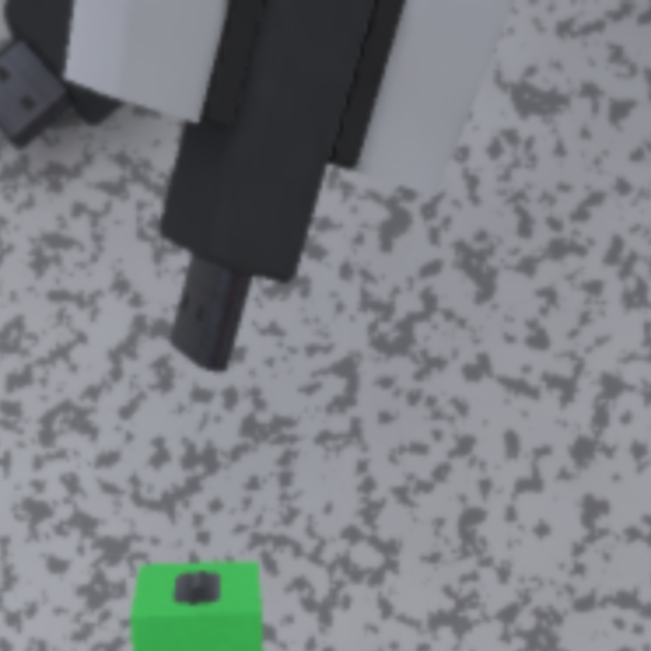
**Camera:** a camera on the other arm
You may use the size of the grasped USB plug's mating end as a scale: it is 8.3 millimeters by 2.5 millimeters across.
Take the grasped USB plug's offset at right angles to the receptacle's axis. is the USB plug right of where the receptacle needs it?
yes
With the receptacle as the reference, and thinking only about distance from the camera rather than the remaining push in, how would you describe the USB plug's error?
Further from the camera than the target
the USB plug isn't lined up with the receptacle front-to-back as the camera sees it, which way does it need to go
forward, toward the camera
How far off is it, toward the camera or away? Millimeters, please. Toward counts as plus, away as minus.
-17 mm
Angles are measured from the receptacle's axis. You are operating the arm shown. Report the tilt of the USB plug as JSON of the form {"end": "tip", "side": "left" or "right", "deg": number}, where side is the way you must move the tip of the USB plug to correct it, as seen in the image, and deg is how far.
{"end": "tip", "side": "right", "deg": 18}
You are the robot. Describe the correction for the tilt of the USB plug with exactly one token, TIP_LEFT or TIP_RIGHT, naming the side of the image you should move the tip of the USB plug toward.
TIP_RIGHT
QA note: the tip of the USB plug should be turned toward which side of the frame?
Right
